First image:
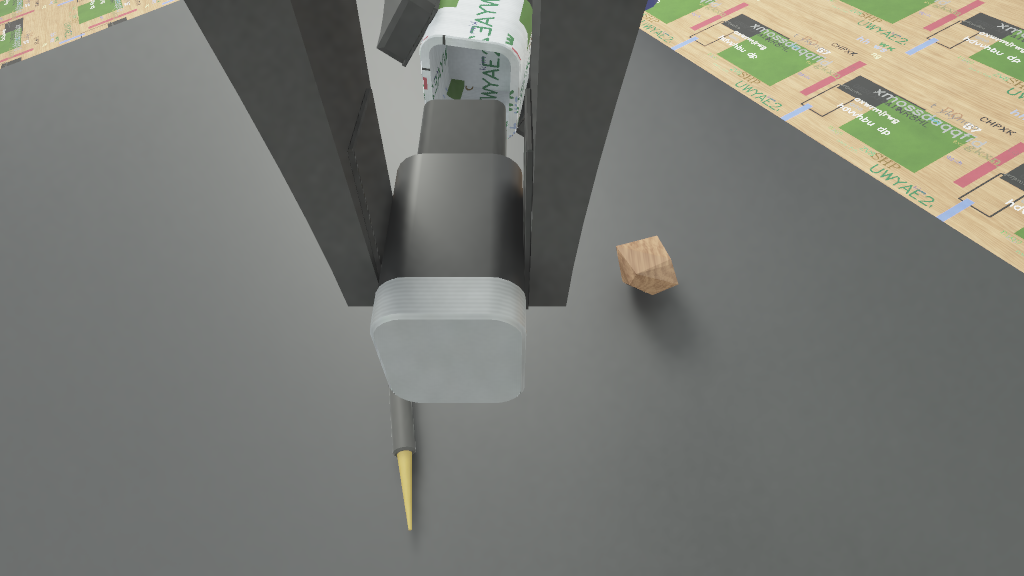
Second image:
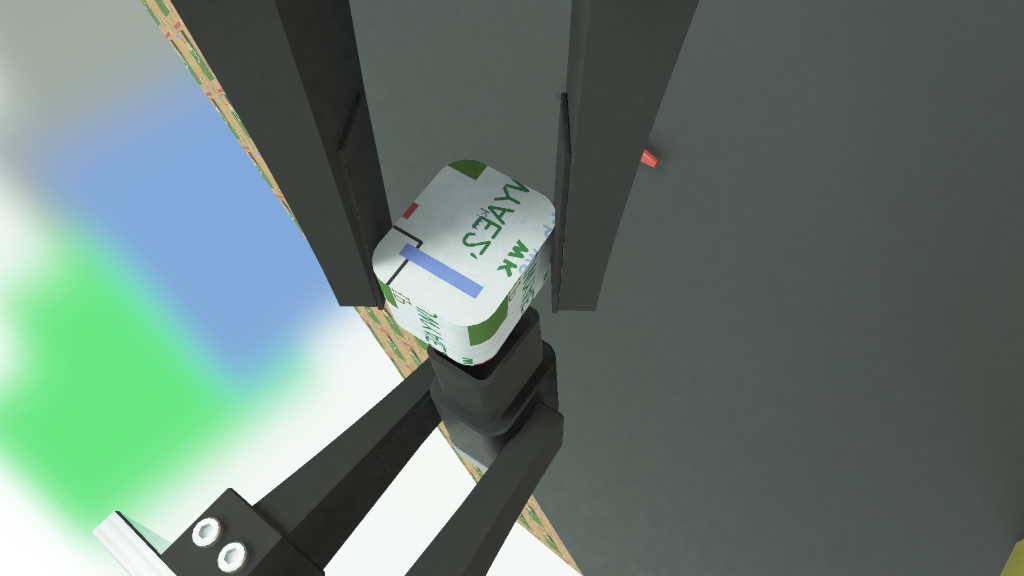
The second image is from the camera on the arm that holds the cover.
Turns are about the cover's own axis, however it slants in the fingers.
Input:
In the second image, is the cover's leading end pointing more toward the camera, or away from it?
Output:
away
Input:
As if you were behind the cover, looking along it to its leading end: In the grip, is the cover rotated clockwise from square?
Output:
yes
